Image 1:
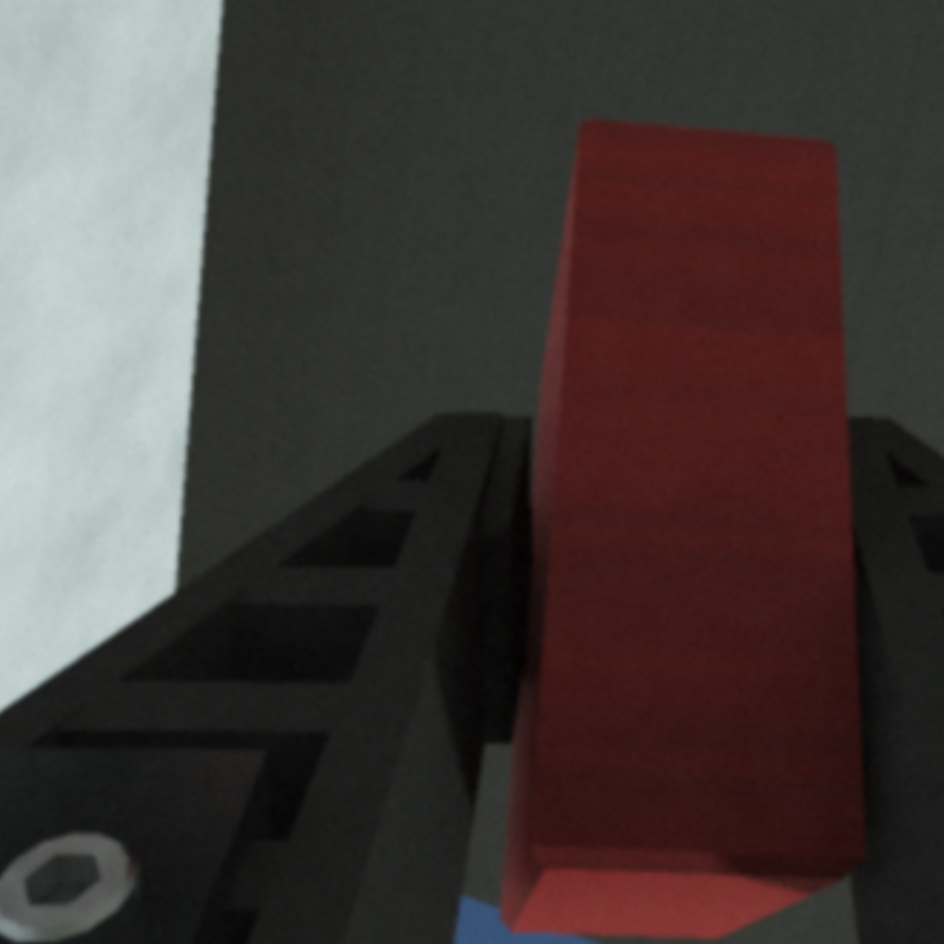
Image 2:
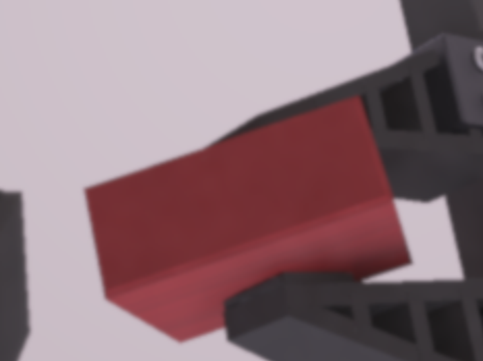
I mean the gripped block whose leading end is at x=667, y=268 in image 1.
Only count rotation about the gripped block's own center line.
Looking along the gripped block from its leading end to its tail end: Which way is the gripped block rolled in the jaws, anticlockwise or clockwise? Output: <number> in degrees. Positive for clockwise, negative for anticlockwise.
-7
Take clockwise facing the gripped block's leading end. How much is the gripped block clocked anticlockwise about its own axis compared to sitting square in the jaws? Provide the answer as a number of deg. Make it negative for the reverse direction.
7
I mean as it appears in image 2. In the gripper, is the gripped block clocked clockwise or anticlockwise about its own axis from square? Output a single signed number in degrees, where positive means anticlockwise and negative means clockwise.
7
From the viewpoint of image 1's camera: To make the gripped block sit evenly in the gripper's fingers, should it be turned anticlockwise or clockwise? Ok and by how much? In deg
anticlockwise, 7°
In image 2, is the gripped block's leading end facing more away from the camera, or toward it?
toward
